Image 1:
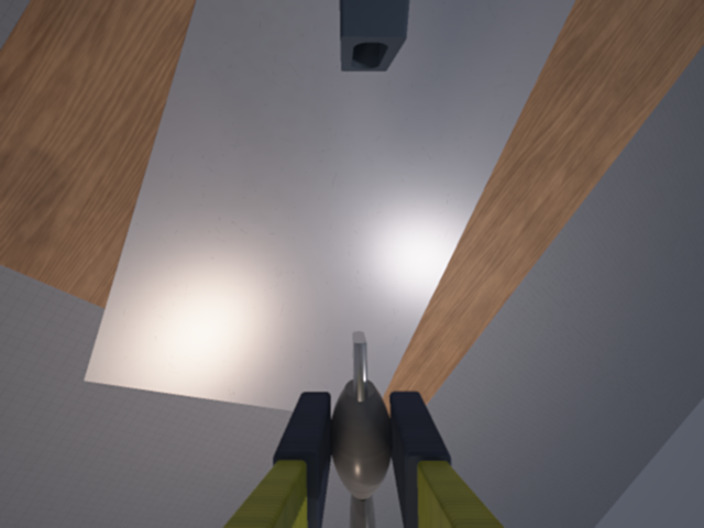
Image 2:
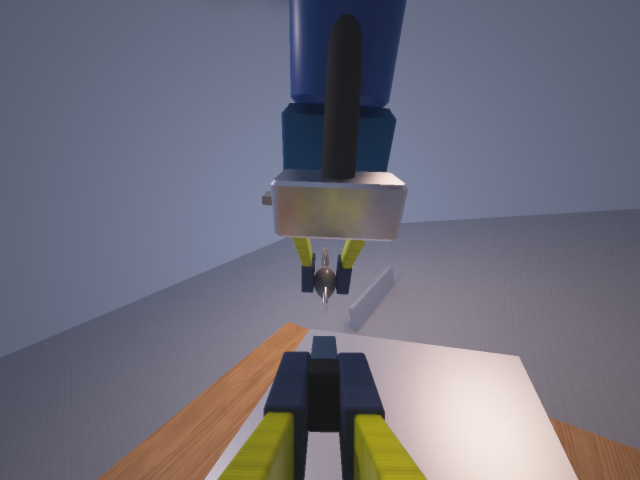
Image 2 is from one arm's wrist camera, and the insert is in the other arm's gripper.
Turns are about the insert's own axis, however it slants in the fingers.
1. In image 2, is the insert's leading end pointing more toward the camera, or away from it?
toward
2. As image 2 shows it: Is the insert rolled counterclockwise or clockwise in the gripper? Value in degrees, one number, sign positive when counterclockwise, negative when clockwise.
3
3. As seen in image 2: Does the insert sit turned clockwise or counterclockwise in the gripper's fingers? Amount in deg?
3 deg counterclockwise
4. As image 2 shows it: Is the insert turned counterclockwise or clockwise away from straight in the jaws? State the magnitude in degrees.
3 deg counterclockwise
